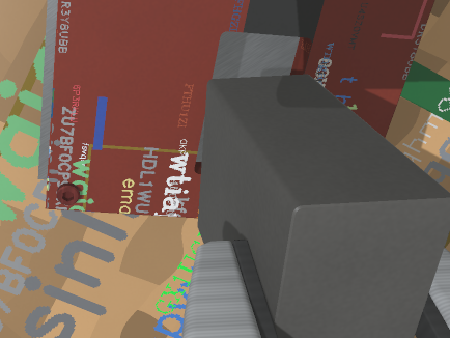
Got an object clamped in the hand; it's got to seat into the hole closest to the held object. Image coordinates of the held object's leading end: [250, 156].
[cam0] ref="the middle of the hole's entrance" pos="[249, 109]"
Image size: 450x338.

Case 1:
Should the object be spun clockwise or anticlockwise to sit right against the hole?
clockwise
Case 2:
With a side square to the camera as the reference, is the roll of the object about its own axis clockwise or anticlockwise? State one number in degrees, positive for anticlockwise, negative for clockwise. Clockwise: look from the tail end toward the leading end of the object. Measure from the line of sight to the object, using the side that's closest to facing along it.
-33
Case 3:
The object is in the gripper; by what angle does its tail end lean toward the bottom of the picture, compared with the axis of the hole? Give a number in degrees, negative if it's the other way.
1
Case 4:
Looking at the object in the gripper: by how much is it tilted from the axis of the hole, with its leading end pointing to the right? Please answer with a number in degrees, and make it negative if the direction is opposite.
-1
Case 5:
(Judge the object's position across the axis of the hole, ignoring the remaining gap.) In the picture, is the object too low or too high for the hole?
It's too low in the picture.
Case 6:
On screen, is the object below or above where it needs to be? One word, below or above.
below
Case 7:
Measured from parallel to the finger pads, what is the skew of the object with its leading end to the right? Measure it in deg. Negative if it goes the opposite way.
-1
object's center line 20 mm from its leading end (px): [285, 211]
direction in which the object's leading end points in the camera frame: [-0.04, -0.46, 0.88]
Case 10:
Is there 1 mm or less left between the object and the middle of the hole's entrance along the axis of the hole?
no
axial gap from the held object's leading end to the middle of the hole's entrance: 19 mm
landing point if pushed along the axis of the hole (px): [226, 120]
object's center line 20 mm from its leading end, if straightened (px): [284, 209]
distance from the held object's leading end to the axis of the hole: 6 mm
